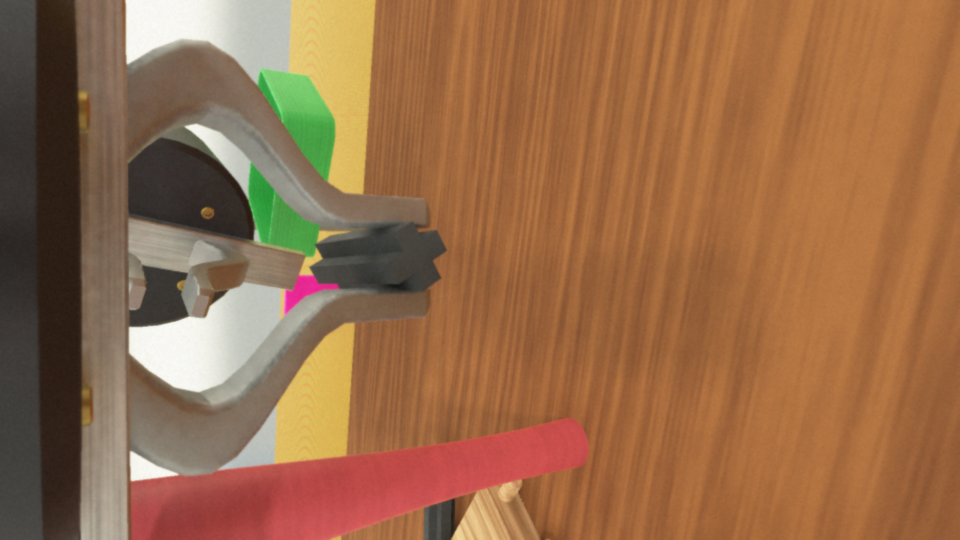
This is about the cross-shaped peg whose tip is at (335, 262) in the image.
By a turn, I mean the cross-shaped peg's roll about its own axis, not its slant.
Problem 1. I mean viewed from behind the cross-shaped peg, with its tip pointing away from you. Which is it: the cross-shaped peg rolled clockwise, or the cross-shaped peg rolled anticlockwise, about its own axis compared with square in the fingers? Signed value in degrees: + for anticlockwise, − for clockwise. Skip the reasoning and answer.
29

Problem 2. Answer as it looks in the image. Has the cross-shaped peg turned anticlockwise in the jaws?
Yes

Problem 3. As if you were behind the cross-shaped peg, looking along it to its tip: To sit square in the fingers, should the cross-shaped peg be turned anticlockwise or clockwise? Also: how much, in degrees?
29° clockwise

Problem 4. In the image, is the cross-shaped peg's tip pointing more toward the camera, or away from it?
Away
